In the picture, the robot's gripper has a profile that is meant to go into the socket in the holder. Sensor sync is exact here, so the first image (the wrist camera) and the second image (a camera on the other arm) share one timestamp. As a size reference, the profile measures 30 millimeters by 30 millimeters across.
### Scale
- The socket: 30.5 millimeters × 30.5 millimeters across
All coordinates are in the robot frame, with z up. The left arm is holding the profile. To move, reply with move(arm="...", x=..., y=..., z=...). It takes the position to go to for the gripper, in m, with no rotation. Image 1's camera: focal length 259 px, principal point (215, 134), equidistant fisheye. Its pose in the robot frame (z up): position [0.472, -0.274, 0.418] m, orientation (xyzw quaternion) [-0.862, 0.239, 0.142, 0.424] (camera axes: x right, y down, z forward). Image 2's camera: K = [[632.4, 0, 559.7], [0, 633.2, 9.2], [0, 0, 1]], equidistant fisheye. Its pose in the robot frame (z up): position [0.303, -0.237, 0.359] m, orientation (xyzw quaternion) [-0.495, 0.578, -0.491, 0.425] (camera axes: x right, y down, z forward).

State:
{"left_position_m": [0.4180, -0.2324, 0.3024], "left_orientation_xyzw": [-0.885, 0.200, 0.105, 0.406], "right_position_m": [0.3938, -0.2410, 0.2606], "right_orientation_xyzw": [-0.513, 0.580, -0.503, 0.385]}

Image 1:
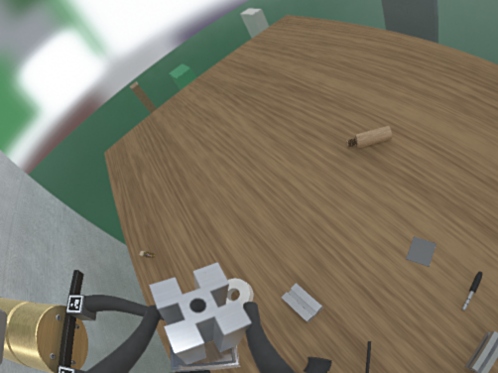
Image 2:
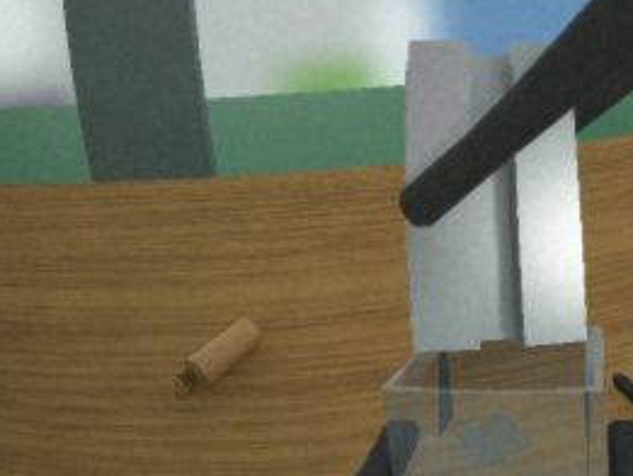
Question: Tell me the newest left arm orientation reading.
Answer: [-0.885, 0.200, 0.105, 0.406]
